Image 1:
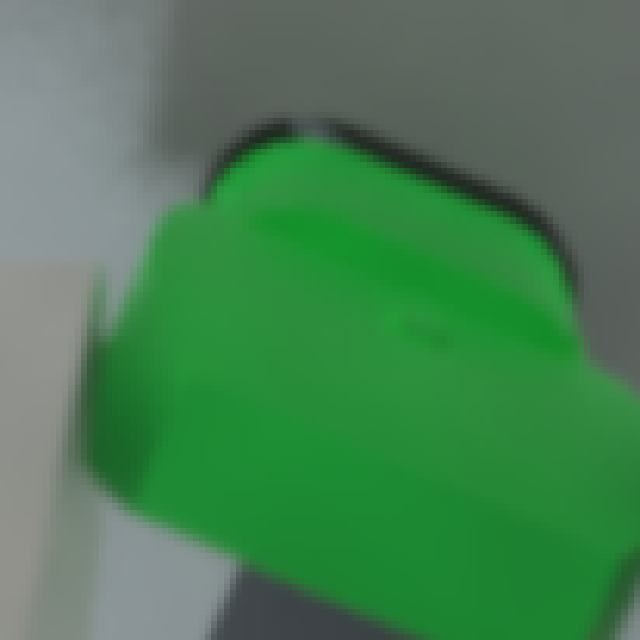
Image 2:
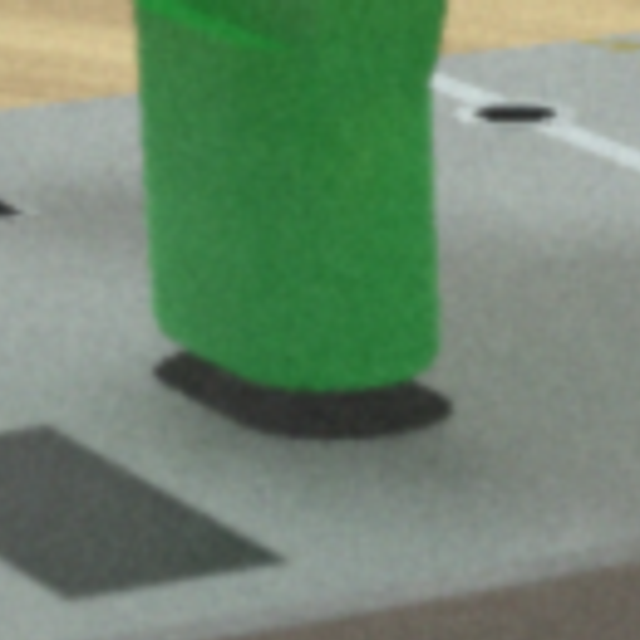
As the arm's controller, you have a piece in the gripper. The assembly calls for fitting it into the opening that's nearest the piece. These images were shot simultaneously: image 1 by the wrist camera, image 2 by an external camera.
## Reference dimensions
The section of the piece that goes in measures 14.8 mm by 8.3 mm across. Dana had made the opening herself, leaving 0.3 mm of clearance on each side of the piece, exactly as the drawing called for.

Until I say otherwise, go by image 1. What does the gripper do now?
It's lined up and straight, so push it straight in.
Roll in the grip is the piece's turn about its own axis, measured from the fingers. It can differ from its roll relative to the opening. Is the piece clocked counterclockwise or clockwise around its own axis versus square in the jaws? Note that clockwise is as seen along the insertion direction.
Clockwise
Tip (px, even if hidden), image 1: [384, 279]
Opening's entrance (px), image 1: [386, 263]
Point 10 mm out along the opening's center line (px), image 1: [385, 324]
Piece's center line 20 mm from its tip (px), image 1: [379, 415]
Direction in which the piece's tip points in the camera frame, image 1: [-0.01, -0.01, 1.00]
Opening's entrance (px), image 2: [302, 389]
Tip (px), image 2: [295, 343]
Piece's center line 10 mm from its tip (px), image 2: [283, 92]
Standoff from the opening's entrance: 1.9 mm
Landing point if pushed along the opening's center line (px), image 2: [297, 389]
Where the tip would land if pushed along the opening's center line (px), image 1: [384, 268]
